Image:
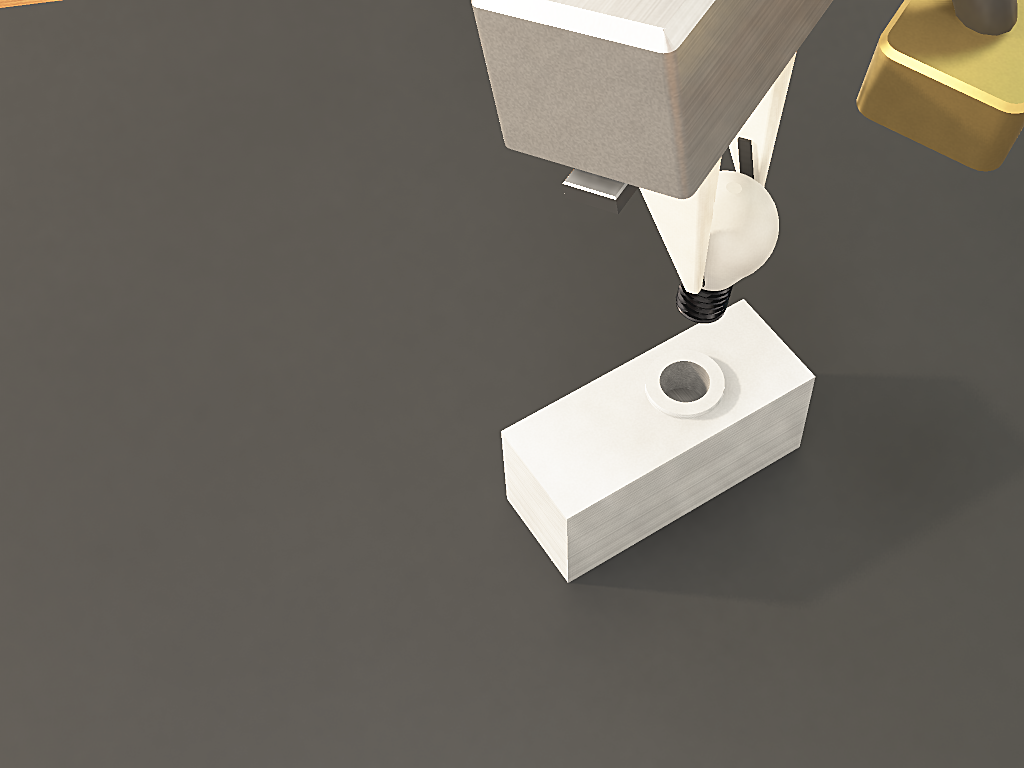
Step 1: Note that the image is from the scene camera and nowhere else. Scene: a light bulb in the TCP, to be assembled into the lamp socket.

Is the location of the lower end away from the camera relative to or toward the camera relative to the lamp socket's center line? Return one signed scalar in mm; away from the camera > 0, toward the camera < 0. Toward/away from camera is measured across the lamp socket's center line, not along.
-0.2
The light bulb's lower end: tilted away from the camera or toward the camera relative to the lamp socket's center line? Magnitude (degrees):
Toward, 3°
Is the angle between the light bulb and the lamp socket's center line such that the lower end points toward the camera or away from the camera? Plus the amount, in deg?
Toward, 3°
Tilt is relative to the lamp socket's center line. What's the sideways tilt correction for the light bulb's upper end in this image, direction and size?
Left, 7°
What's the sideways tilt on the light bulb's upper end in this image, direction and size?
Right, 7°
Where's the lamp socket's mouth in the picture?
[684, 381]
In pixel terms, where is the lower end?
[700, 304]
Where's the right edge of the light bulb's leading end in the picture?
[723, 308]
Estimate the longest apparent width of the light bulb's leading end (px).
48 px
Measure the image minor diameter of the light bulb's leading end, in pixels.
35 px
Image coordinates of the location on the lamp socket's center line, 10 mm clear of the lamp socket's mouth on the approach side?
[686, 364]
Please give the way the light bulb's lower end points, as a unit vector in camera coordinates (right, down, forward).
[-0.08, 0.60, 0.80]
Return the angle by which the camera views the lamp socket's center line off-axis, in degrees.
35°
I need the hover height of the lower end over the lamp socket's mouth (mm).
44.4 mm
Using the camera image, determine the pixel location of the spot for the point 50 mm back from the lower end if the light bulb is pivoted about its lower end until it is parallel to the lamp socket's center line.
[711, 201]
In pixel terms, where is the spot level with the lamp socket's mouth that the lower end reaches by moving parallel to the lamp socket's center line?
[692, 382]
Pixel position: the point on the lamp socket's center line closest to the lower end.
[692, 303]
